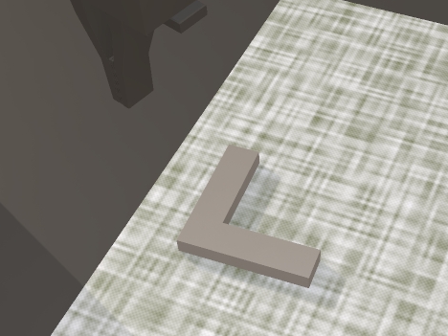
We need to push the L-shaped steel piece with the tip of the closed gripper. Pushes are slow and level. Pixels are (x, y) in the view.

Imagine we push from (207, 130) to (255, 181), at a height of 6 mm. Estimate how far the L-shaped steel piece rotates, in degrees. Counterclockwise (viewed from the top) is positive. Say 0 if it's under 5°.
-28
